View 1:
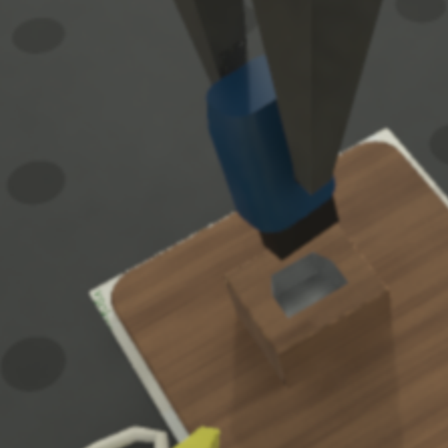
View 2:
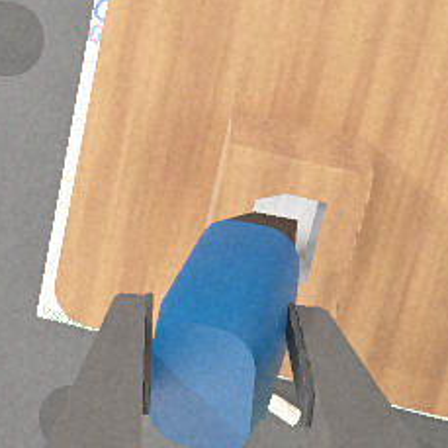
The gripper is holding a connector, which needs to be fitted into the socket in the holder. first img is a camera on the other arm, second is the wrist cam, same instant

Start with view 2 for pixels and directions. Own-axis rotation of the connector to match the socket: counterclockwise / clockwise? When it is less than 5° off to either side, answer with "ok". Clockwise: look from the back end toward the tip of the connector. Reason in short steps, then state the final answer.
Across its tip, its midline runs from (222, 250) to (293, 264)
Matched to the socket, that would run from (223, 245) to (293, 269)
So it's rolled about 8° counterclockwise
Answer: clockwise
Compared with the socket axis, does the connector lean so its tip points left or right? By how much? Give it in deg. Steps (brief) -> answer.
Tip at (257, 257)
30 mm back along its center line: (207, 371)
If it were straight, that would be at (257, 391)
The difference has a component of 49.8 px left
At about 8.85 px/mm, that's 49.8 / 8.85 = 5.6 mm
Its back end leans asin(5.6 / 30) = 11° that way, so its tip points right
Answer: right, 11°
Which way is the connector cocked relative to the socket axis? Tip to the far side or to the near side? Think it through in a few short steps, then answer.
Tip at (257, 257)
30 mm back along its center line: (207, 371)
If it were straight, that would be at (257, 391)
The difference has a component of 14.4 px to the near side
At about 7.72 px/mm, that's 14.4 / 7.72 = 1.9 mm
Its back end leans asin(1.9 / 30) = 4° that way, so its tip points to the far side
Answer: far side
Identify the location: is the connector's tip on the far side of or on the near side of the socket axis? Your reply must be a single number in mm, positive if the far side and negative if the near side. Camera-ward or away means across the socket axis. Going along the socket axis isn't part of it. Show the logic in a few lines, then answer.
View 2: tip at (257, 257), socket at (282, 236)
View 1: tip at (295, 229), socket at (305, 281)
Let g be the gap along the axis, d the offset away from view 2's camera, and s the offset to the right in view 2
s ≈ -3.7 mm
In view 2 it looks 2.9 mm out along the axis: 0.47 g + 0.88 d + 0.02 s = 2.9
In view 1 it looks 10.2 mm out along the axis: 0.54 g - 0.48 d - 0.69 s = 10.2
Solving: g = 11.6 mm, d = -2.8 mm
Answer: -2.8
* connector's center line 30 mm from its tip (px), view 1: (258, 102)
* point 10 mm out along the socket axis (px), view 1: (299, 254)
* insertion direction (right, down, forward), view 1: [0.10, 0.43, 0.90]
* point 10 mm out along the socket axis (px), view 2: (284, 269)
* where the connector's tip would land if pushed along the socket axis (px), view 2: (257, 219)
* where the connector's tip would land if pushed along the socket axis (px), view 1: (302, 262)
